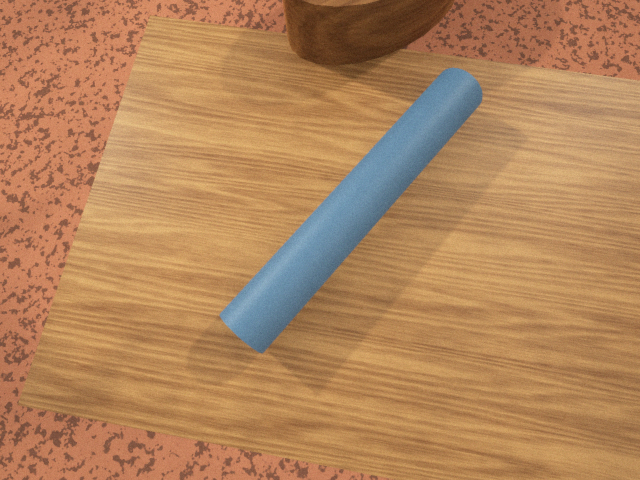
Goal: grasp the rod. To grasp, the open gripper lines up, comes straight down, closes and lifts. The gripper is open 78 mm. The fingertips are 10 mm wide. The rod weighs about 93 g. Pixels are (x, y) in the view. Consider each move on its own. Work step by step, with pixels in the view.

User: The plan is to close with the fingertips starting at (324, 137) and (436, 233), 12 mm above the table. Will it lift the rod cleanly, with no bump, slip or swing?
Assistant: Way in: clear.
The fingers overlap it by 15 mm from their tips.
Width at the pads: 27 mm
Once gripped, the pads press on it head-on.
Weight: about 93 g
Center of mass: (359, 202), 15 mm horizontally from the middle of where it's gripped
The pads can hold that.
Answer: Yes.

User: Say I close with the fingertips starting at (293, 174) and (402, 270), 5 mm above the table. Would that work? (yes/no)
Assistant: Way in: clear.
The fingers overlap it by 22 mm from their tips.
Width at the pads: 27 mm
Once gripped, the pads press on it head-on.
Weight: about 93 g
Center of mass: (359, 202), 10 mm horizontally from the middle of where it's gripped
The pads can hold that.
Answer: yes

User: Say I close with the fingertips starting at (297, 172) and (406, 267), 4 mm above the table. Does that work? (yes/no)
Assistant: Way in: clear.
The fingers overlap it by 24 mm from their tips.
Width at the pads: 27 mm
Once gripped, the pads press on it head-on.
Weight: about 93 g
Center of mass: (359, 202), 7 mm horizontally from the middle of where it's gripped
The pads can hold that.
Answer: yes

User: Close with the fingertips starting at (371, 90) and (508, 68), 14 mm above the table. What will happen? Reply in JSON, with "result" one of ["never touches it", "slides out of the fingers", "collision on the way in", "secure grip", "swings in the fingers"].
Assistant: Way in: clear.
The fingers overlap it by 12 mm from their tips.
They meet a corner or a slope.
That's too steep for friction to hold.
Answer: {"result": "slides out of the fingers"}

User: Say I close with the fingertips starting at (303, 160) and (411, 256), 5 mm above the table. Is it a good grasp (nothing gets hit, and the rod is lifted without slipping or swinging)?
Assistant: Way in: clear.
The fingers overlap it by 22 mm from their tips.
Width at the pads: 27 mm
Once gripped, the pads press on it head-on.
Weight: about 93 g
Center of mass: (359, 202), 0 mm horizontally from the middle of where it's gripped
The pads can hold that.
Answer: Yes.

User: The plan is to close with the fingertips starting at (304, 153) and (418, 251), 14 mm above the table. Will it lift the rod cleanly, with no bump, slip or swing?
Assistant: Way in: clear.
The fingers overlap it by 14 mm from their tips.
Width at the pads: 27 mm
Once gripped, the pads press on it head-on.
Weight: about 93 g
Center of mass: (359, 202), 1 mm horizontally from the middle of where it's gripped
The pads can hold that.
Answer: Yes.

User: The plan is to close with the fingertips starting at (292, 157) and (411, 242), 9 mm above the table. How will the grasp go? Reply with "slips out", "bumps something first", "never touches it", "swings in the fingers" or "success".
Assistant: Way in: clear.
The fingers overlap it by 19 mm from their tips.
Width at the pads: 28 mm
Once gripped, the pads press on it head-on.
Weight: about 93 g
Center of mass: (359, 202), 0 mm horizontally from the middle of where it's gripped
The pads can hold that.
Answer: success
